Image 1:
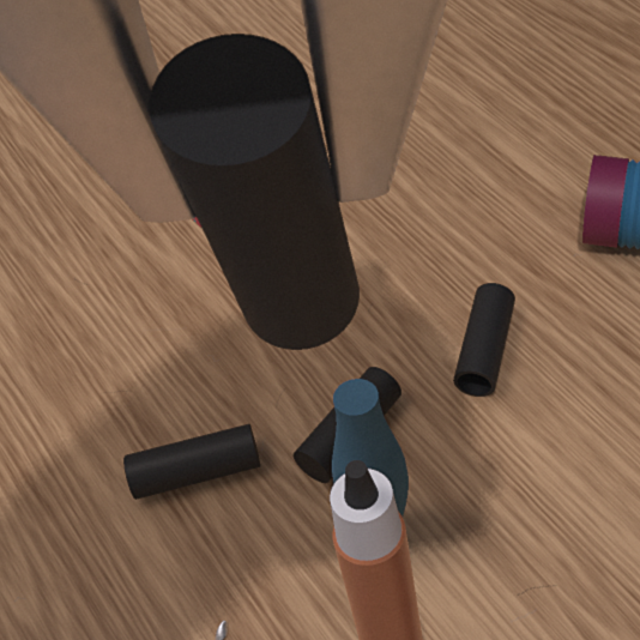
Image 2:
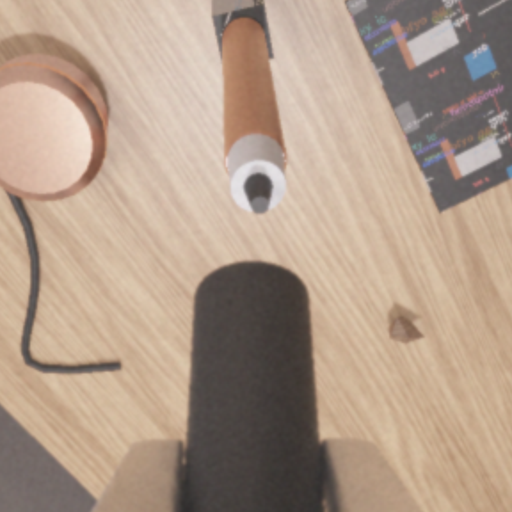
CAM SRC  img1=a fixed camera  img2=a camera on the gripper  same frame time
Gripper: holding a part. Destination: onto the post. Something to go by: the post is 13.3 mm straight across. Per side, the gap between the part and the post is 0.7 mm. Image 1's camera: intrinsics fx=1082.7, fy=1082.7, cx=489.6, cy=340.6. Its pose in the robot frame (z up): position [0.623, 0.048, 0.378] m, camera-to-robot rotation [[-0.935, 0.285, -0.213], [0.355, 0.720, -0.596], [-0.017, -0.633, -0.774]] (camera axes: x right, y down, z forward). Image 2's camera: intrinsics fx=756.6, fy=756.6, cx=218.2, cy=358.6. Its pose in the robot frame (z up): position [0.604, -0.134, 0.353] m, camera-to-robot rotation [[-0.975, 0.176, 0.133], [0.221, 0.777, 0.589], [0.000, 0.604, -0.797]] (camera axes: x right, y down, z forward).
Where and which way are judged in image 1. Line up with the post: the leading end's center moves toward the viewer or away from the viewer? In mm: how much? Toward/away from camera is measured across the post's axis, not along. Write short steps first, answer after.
Image 1: leading end at (301,297), post at (356,469)
Image 2: leading end at (251,300), post at (260,205)
Let g be the gap along the axis, d the offset away from image 1's camera, and s the offset to the right in image 1
s ≈ -2.8 mm
In image 1 it looks 28.1 mm out along the axis: 0.55 g + 0.83 d + 0.01 s = 28.1
In image 2 it looks 14.6 mm out along the axis: 0.44 g - 0.9 d = 14.6
Solving: g = 43.5 mm, d = 5.1 mm
Answer: toward, 5.1 mm
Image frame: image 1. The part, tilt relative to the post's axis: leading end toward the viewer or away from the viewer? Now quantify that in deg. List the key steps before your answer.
If it were straight, the part would be seen about 43° from end-on
It's seen about 28° from end-on
Its rear end leans 43 - 28 = 15° toward the viewer, so its leading end points away from the viewer
Answer: away, 15°
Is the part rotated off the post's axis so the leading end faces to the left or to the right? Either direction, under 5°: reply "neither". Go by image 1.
neither
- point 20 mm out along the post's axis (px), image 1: (342,405)
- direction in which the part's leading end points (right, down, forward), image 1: [0.00, 0.41, 0.91]
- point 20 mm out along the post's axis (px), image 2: (264,252)
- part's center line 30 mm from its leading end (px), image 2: (252,465)
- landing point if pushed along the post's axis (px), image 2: (244,185)
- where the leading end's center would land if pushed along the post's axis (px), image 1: (336,451)
